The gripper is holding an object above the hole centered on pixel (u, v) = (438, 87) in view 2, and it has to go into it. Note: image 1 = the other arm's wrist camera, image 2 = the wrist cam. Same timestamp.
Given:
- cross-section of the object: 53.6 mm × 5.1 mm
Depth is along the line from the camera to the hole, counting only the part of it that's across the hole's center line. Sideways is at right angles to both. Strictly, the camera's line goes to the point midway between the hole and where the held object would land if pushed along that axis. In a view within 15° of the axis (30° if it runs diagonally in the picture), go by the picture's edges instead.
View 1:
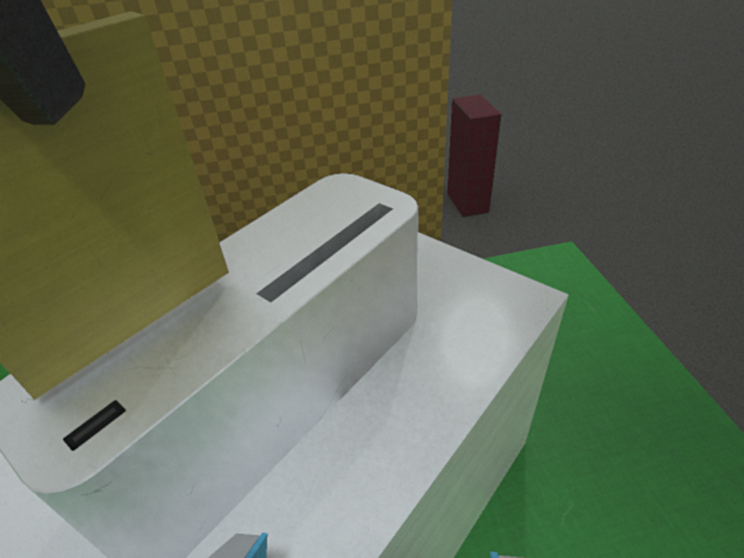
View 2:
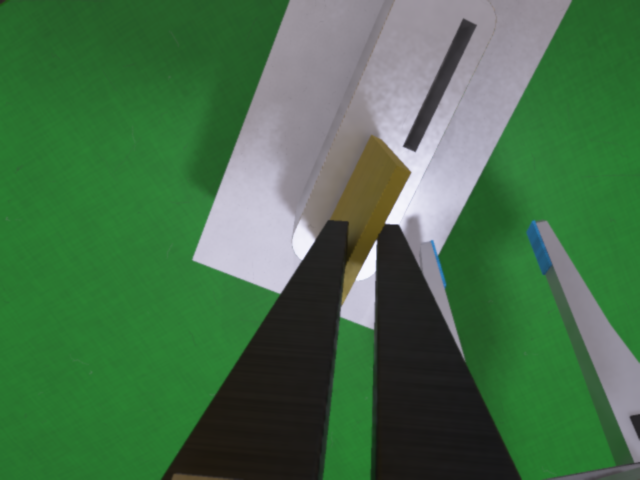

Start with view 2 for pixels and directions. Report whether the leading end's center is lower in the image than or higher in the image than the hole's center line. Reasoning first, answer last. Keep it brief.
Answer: Leading end at (348, 194), hole at (438, 87)
Gap along the axis ≈ 2.9 mm
Pushed straight in, it lands at (348, 192)
Its miss has a component of 104.6 px toward the bottom of the picture
Scale that way ≈ 2.39 px/mm
Offset = 104.6 / 2.39 = 43.8 mm
Answer: Lower

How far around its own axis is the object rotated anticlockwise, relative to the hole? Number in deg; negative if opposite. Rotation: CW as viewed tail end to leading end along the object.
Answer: -2

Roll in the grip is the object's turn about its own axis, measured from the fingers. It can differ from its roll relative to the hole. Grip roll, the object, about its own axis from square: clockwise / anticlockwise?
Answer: Clockwise

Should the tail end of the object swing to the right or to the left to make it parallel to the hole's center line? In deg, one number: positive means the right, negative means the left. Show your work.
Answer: Leading end at (348, 194)
50 mm back along its center line: (359, 230)
If it were straight, that would be at (357, 228)
The difference has a component of 2.4 px to the right
At about 2.95 px/mm, that's 2.4 / 2.95 = 0.8 mm
Its tail end leans asin(0.8 / 50) = 1° that way, so its leading end points to the left
Answer: -1

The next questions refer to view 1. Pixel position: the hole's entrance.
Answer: (331, 247)

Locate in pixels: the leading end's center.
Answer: (138, 324)

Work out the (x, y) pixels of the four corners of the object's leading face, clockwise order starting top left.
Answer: (25, 388), (218, 265), (229, 273), (34, 400)

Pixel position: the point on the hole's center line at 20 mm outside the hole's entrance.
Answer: (323, 190)

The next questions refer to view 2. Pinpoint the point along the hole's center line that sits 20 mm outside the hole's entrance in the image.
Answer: (450, 89)

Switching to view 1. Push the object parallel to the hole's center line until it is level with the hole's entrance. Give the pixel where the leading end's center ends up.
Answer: (142, 332)

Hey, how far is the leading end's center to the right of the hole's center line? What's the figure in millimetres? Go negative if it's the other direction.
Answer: -55.6
